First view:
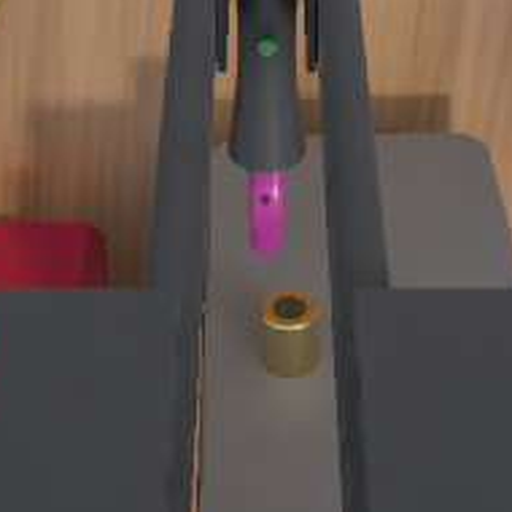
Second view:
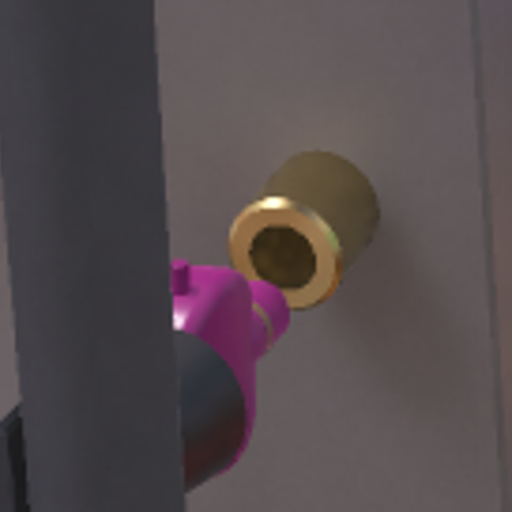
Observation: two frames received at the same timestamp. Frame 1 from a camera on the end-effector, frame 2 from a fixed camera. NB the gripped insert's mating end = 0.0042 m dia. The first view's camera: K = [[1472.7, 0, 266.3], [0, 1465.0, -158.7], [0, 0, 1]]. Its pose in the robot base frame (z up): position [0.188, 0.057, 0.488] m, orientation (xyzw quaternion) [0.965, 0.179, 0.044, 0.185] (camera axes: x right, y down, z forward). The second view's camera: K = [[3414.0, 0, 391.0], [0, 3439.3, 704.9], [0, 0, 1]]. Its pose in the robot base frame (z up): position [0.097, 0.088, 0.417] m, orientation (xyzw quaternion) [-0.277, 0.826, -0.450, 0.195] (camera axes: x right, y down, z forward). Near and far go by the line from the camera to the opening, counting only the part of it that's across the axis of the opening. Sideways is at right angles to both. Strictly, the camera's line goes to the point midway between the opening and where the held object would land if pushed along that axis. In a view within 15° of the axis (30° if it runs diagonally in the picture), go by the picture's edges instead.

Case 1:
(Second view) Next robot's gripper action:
Tilt the gripped insert's back end 3° to the right and 3° away from the viewer, pivoting on its tip. Shift the gripped insert 1 mm to the left and 4 mm away from the viewer. Then slide it straight in.
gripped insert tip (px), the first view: [266, 244]
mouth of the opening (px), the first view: [289, 308]
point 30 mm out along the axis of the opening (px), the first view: [287, 122]
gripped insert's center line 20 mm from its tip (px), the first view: [266, 123]
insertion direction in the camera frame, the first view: [0.01, 0.93, 0.37]
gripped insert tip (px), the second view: [260, 310]
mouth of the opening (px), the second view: [282, 257]
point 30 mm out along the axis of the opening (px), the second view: [121, 463]
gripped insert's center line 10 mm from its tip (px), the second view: [203, 367]
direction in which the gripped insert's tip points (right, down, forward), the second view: [0.32, -0.45, 0.84]
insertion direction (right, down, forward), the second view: [0.30, -0.52, 0.80]
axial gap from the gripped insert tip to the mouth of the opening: 12 mm
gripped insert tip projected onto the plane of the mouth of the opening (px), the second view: [321, 230]
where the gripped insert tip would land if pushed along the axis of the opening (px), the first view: [268, 319]
